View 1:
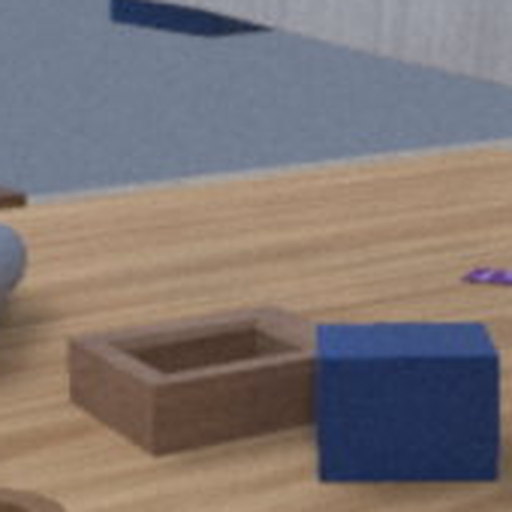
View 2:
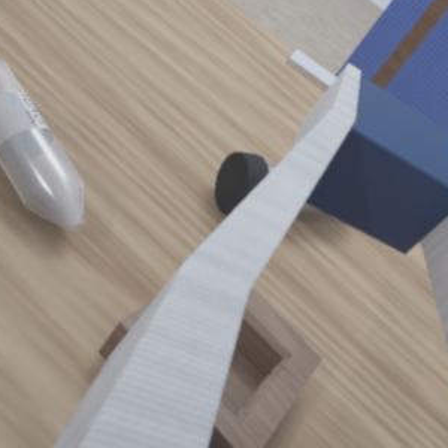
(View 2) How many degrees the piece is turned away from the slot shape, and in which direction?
27.6° counterclockwise
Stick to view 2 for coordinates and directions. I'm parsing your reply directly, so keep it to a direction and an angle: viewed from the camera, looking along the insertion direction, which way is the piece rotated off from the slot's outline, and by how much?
counterclockwise 27.6°
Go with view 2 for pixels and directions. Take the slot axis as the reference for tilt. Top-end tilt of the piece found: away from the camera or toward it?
The top end is tilted 5.5° toward the camera.
